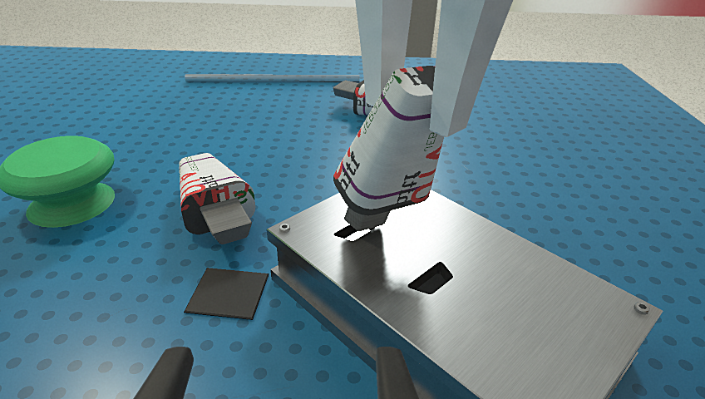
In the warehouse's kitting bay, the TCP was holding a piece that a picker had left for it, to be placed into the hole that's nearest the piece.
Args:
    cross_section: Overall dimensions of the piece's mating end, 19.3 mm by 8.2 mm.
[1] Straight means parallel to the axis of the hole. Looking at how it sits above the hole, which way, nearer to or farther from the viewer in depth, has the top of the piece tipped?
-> Toward the viewer

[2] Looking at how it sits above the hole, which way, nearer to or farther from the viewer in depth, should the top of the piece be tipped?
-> Away from the viewer

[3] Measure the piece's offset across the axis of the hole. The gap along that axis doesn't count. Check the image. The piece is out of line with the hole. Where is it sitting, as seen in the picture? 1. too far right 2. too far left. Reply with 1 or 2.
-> 1

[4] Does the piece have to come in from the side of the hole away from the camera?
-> Yes

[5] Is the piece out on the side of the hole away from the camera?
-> Yes

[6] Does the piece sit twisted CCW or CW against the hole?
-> It sits twisted 15° CW.

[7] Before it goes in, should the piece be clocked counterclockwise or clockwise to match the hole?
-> counterclockwise

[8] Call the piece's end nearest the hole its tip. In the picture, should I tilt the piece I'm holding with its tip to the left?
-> No

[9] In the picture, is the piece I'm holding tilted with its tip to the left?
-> Yes
